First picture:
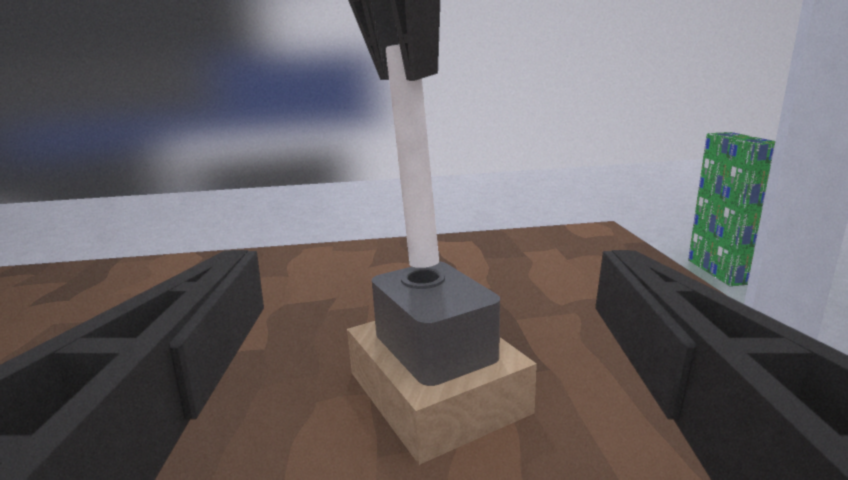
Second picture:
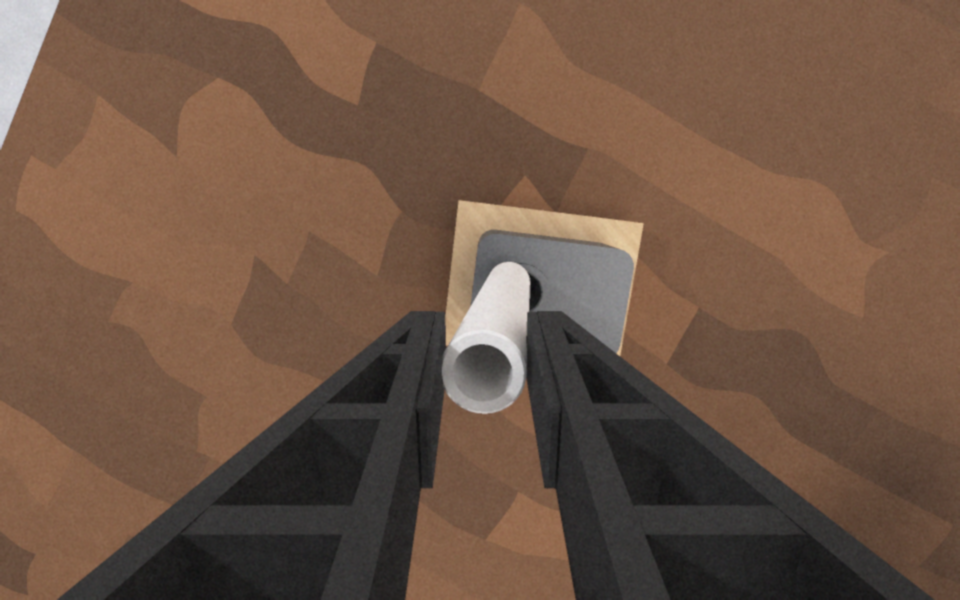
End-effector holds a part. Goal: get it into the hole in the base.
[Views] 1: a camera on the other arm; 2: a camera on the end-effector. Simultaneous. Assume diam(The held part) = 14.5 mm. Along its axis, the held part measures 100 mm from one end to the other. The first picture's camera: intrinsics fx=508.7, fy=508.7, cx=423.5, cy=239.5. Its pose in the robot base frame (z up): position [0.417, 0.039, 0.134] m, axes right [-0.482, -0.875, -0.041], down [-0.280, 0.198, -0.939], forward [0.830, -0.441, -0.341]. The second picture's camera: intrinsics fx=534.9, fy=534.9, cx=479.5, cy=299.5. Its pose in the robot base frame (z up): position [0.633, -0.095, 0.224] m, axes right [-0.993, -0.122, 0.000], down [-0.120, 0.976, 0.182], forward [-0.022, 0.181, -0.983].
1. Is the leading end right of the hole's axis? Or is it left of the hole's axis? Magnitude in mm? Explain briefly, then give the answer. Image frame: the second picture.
Leading end at (508, 282), hole at (520, 292)
Gap along the axis ≈ 4.6 mm
Pushed straight in, it lands at (508, 280)
Its miss has a component of 12.6 px left
Scale that way ≈ 2.8 px/mm
Offset = 12.6 / 2.8 = 4.5 mm
So: left, 4.5 mm
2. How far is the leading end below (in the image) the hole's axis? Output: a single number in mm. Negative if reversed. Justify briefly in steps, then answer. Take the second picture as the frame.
Leading end at (508, 282), hole at (520, 292)
Gap along the axis ≈ 4.6 mm
Pushed straight in, it lands at (508, 280)
Its miss has a component of 12.1 px up in the image
Scale that way ≈ 2.76 px/mm
Offset = 12.1 / 2.76 = 4.4 mm
So: -4.4
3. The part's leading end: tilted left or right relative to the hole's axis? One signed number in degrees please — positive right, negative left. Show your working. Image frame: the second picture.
Leading end at (508, 282)
50 mm back along its center line: (500, 311)
If it were straight, that would be at (519, 312)
The difference has a component of 18.7 px left
At about 3.89 px/mm, that's 18.7 / 3.89 = 4.8 mm
Its back end leans asin(4.8 / 50) = 6° that way, so its leading end points right
So: 6
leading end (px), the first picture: (424, 262)
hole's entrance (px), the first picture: (422, 276)
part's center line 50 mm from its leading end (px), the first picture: (413, 160)
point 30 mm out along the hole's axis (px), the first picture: (420, 216)
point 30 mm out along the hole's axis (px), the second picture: (528, 309)
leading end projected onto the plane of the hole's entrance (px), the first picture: (424, 271)
